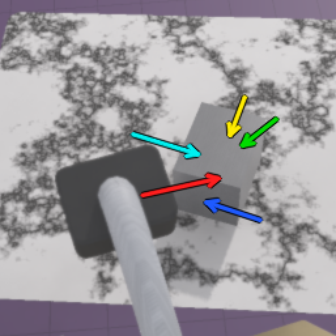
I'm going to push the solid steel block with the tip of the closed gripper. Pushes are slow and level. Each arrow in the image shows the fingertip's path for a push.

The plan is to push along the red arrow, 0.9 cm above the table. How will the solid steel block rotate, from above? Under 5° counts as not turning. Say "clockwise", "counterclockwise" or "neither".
counterclockwise
